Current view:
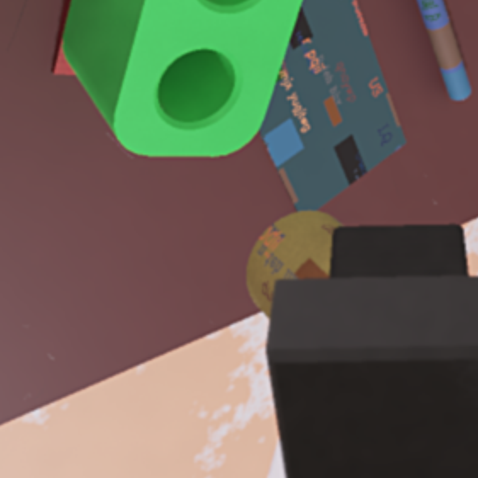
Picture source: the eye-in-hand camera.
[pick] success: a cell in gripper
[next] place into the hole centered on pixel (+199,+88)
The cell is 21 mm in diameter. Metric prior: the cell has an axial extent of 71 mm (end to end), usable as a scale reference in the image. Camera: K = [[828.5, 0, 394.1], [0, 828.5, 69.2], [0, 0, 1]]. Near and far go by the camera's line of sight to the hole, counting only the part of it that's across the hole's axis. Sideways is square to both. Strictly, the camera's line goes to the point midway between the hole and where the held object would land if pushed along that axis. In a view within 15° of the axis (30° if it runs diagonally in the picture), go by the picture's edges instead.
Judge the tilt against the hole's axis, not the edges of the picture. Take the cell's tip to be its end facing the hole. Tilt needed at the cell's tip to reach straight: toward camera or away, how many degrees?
Toward, 15°
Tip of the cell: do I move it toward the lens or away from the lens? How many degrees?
Toward the lens, 15°
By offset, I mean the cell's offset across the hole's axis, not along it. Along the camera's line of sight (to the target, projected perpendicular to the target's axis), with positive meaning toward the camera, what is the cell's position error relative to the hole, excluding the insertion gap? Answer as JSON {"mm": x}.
{"mm": 11}
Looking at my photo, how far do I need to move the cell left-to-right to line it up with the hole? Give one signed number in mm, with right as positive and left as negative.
+8 mm
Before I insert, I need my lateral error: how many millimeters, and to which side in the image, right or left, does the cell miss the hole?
8 mm, left
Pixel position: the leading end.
(299, 263)
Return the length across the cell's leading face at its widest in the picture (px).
117 px
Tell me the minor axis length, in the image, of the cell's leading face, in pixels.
93 px
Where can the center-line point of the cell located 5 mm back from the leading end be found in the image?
(310, 274)
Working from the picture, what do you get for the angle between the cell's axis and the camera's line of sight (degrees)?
34°
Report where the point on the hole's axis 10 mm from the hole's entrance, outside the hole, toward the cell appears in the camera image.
(215, 106)
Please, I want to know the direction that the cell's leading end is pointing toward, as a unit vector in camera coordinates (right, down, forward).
[-0.50, -0.20, 0.84]
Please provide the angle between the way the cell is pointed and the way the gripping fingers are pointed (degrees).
35°
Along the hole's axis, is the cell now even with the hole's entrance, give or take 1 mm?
No
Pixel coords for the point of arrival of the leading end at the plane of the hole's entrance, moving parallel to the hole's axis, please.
(153, 81)
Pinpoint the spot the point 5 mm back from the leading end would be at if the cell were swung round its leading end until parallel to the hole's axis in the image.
(312, 280)
